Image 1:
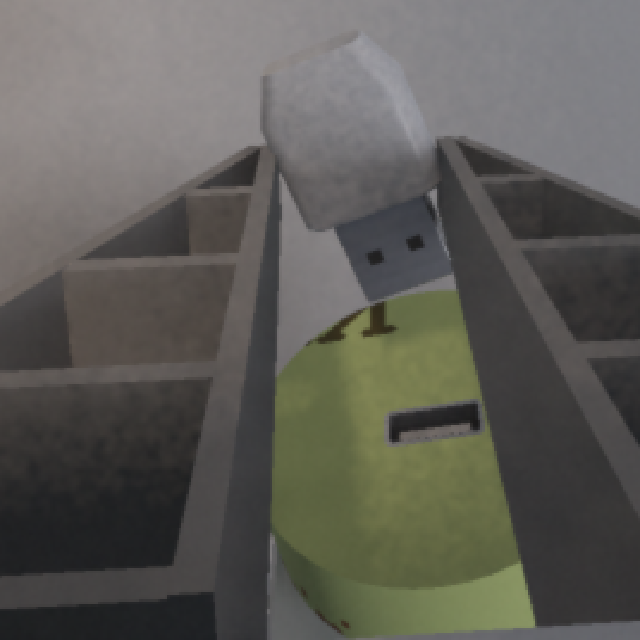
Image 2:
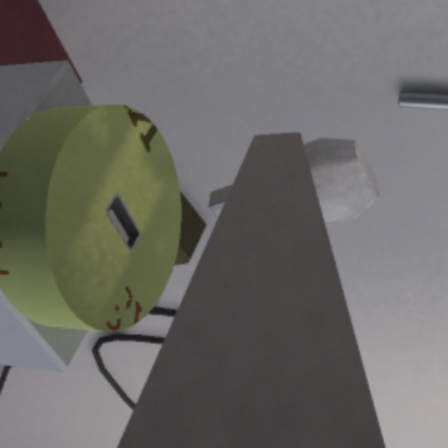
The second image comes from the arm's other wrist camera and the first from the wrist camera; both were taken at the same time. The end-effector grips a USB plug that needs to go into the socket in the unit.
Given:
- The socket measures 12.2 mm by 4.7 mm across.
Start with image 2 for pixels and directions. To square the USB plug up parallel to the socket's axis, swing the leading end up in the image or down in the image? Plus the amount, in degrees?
Up, 18°
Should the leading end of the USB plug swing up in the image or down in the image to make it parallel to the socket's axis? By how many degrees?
Up, 18°
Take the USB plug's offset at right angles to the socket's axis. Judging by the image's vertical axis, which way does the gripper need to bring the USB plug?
Down
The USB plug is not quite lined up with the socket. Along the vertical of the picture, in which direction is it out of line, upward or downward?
Upward
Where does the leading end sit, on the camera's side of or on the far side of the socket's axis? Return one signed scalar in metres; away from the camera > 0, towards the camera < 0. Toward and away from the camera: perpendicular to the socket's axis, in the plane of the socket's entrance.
0.0031
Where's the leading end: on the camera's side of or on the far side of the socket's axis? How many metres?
Far side, 0.0031 m
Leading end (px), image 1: (412, 280)
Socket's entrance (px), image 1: (433, 422)
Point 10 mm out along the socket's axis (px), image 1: (421, 370)
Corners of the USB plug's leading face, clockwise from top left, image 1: (369, 287), (455, 256), (457, 272), (368, 304)
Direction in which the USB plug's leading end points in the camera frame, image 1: [0.39, 0.89, 0.25]
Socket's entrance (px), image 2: (123, 222)
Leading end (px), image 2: (223, 217)
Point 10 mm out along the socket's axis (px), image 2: (163, 224)
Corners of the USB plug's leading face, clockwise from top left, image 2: (210, 191), (237, 228), (236, 243), (207, 206)
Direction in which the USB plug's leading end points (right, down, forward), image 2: [-0.90, 0.31, 0.32]
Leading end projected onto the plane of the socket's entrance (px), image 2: (132, 215)
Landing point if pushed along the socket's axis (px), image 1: (440, 402)
